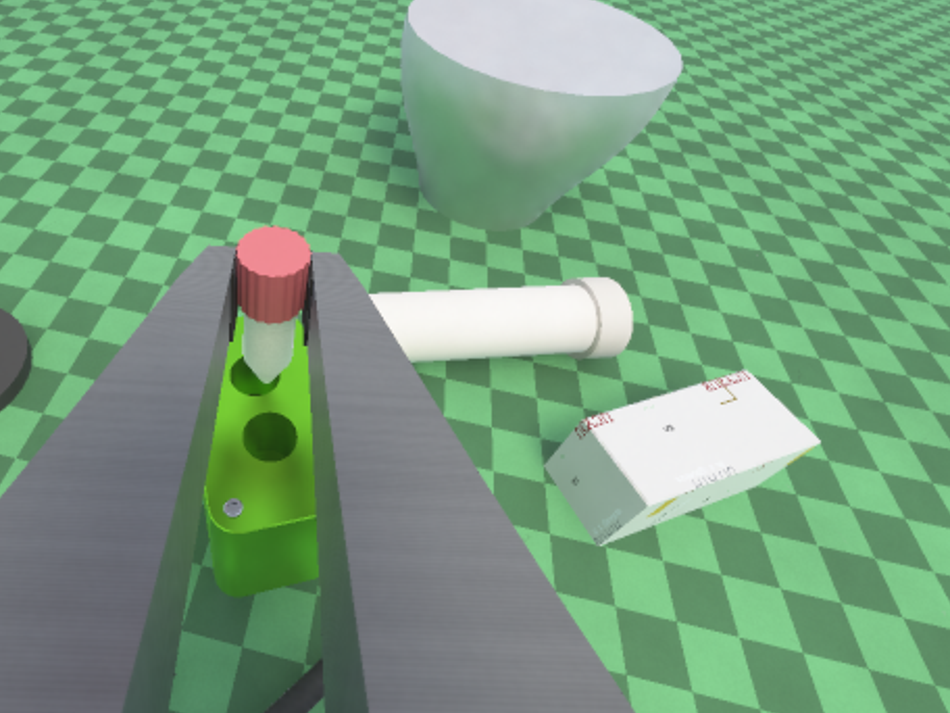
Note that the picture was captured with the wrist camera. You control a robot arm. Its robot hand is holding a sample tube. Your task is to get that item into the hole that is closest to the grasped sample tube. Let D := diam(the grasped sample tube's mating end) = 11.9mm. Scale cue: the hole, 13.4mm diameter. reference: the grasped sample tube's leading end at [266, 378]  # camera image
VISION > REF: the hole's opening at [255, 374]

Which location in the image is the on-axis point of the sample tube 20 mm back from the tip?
[269, 328]
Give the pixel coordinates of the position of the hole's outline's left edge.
[229, 373]
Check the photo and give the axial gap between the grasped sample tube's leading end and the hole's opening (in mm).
4 mm
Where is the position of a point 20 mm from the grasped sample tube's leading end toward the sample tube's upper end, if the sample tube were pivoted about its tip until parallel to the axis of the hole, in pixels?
[269, 328]
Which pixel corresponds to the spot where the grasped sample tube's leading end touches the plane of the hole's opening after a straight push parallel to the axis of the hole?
[265, 386]
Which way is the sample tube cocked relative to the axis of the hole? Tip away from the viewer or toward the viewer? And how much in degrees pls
0.0°
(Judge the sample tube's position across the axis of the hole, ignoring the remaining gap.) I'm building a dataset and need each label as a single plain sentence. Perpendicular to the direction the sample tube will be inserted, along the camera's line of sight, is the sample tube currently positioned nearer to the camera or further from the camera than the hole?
It is positioned nearer to the camera.
